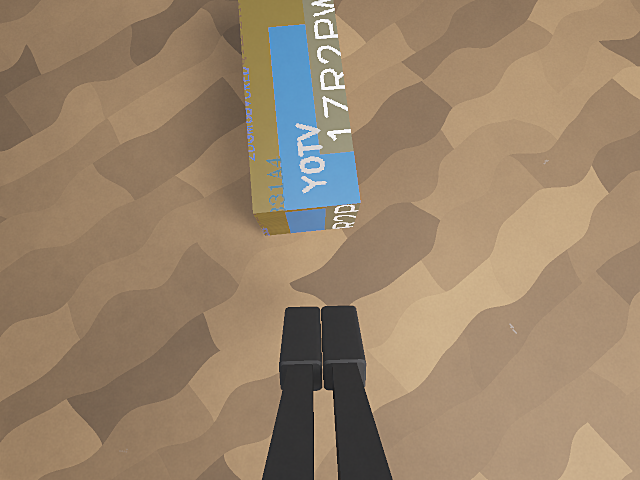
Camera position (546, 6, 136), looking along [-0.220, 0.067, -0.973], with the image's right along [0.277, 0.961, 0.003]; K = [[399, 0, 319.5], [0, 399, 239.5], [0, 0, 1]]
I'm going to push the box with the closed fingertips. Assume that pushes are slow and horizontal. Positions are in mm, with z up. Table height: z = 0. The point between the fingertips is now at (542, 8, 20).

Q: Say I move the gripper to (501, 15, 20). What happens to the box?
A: It slides along with almost no turn.

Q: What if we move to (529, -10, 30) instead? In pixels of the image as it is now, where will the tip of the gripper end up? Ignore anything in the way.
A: (245, 288)
